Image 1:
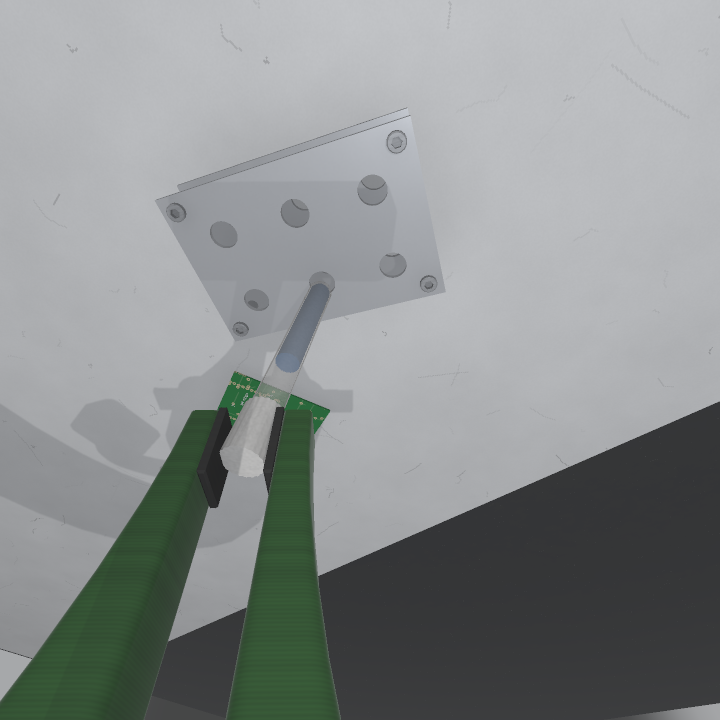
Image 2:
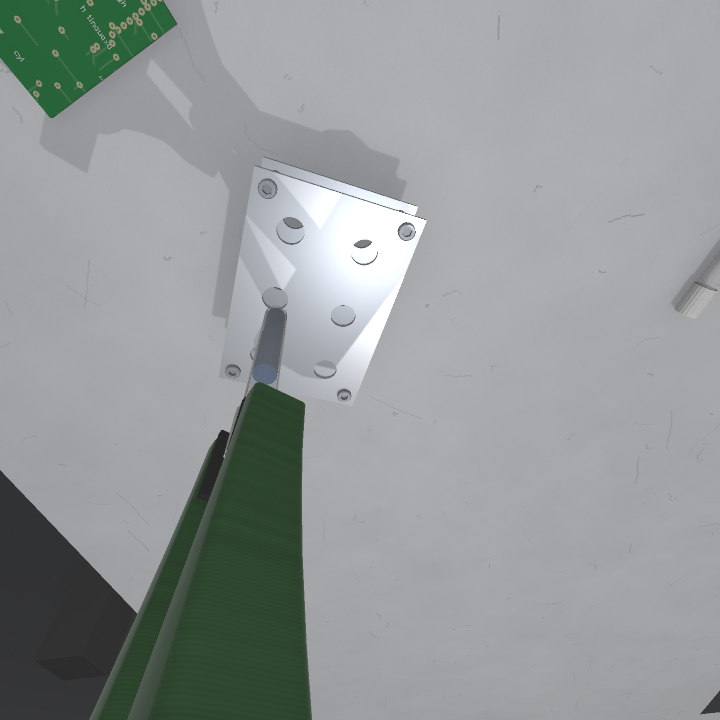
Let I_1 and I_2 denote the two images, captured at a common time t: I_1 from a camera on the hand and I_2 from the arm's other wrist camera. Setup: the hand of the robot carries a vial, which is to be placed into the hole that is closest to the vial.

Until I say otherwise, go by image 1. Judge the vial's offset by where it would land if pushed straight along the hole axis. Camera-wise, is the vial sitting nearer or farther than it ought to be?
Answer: nearer

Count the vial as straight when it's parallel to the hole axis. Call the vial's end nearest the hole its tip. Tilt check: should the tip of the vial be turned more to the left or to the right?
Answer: left

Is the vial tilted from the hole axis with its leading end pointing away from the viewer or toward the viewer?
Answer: Toward

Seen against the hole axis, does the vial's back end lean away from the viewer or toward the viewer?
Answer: Away
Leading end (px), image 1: [321, 290]
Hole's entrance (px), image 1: [322, 283]
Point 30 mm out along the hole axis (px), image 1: [310, 327]
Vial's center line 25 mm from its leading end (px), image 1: [303, 329]
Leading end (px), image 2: [276, 314]
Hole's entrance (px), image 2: [275, 298]
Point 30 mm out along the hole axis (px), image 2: [263, 339]
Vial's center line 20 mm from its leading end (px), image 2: [271, 339]
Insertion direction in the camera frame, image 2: [-0.04, -0.55, 0.84]
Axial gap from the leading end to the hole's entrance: 9.5 mm
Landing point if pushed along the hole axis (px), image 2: [279, 303]
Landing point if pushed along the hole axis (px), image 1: [324, 278]

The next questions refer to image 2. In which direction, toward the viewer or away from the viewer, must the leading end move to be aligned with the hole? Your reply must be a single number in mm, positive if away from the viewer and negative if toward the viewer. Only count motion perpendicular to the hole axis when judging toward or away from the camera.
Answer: -1.4

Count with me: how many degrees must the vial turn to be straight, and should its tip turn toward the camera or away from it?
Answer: 6 degrees, toward the camera.
